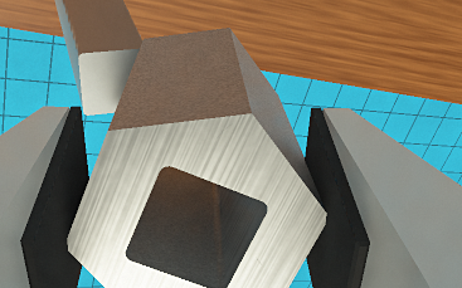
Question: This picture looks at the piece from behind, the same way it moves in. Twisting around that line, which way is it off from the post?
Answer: Clockwise.
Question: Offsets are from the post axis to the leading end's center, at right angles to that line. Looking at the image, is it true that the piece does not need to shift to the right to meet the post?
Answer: Yes
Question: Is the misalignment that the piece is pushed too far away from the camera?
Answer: Yes
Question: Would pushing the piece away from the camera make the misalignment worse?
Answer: Yes
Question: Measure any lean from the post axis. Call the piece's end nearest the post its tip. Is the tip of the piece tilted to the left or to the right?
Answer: The tip is tilted to the right.
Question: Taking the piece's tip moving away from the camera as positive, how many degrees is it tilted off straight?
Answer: 18°
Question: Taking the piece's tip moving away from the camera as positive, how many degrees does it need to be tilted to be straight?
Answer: -18°
